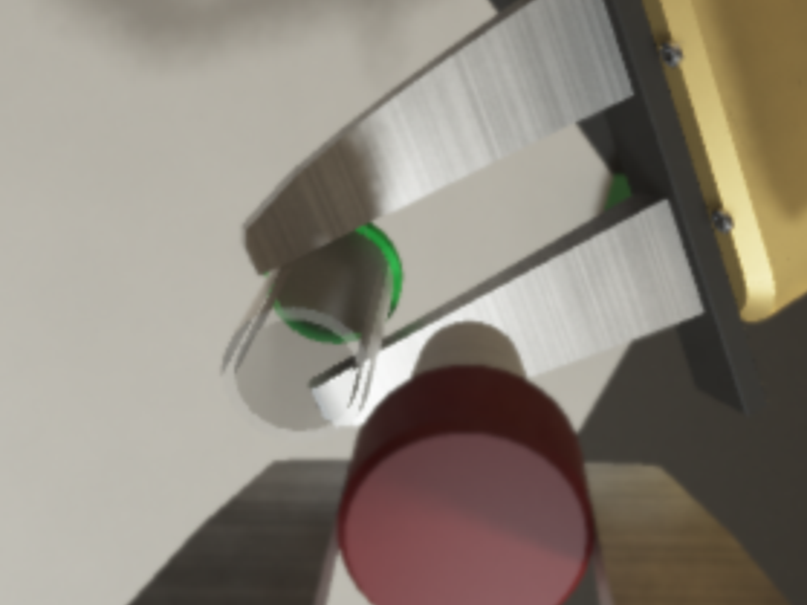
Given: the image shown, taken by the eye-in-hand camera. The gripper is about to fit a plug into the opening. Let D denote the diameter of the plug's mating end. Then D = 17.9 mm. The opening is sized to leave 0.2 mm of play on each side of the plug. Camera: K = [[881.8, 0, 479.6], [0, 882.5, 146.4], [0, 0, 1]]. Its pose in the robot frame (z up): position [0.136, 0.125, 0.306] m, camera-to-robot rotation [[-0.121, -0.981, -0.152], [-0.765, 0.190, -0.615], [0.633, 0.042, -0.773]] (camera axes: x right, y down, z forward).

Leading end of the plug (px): x=469, y=368
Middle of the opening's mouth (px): x=297, y=376
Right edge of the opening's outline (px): x=358, y=388
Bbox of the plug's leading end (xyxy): [416, 320, 521, 415]
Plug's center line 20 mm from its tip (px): x=467, y=458
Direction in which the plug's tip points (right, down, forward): [0.00, -0.25, 0.97]
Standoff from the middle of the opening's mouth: 10.9 mm
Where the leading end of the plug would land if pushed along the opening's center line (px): x=469, y=330
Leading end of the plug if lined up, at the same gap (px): x=280, y=418

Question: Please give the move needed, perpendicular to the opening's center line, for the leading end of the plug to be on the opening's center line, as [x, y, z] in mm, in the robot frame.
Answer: [-4.2, 19.5, -17.2]

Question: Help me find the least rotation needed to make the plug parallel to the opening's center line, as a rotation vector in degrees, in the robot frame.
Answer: [0, -1, 1]

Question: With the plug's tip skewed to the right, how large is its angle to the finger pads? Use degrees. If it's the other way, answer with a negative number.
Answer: 0

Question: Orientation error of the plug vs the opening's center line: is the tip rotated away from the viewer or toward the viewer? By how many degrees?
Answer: 1° away

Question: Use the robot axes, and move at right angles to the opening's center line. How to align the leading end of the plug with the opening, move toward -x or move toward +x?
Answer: -x

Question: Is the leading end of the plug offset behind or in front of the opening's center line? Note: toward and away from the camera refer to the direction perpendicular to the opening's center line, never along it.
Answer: In front

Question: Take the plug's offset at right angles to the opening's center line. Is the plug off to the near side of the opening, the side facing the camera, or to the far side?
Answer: near

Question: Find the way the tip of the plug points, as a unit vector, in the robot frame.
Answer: [0.10, -0.64, -0.76]
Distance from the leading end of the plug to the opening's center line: 26.4 mm
